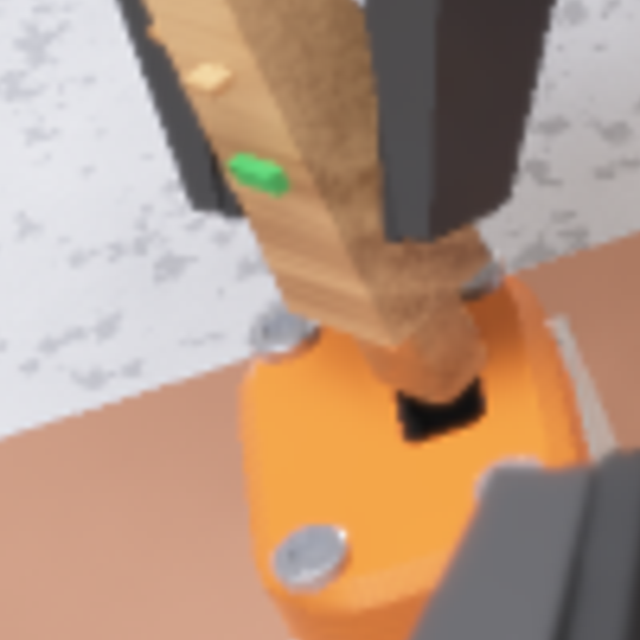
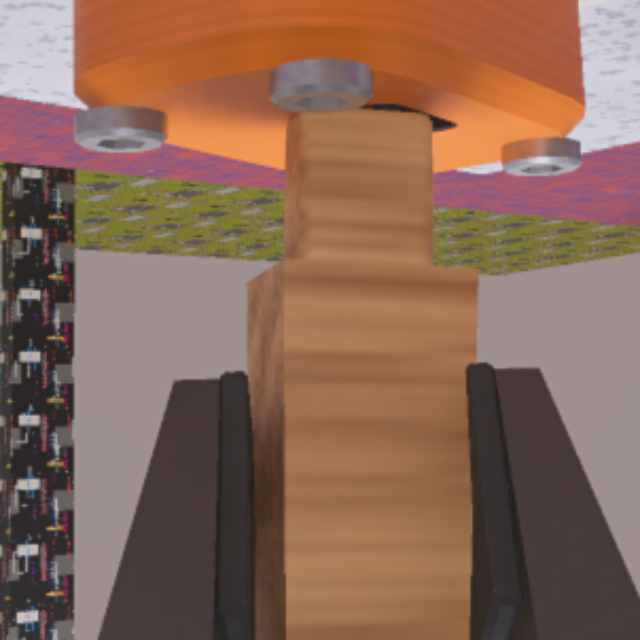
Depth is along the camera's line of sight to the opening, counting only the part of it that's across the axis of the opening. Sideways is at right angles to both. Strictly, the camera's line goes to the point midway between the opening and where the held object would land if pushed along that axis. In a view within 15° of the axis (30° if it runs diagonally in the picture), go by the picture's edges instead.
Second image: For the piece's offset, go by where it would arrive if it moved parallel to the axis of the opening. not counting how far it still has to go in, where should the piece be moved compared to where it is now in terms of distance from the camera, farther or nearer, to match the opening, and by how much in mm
farther, 2.7 mm
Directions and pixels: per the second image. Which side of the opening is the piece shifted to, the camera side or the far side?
The camera side, 2.7 mm.
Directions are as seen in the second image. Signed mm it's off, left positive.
1.9 mm
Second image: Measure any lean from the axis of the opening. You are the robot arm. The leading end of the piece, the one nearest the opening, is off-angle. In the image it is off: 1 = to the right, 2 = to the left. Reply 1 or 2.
1
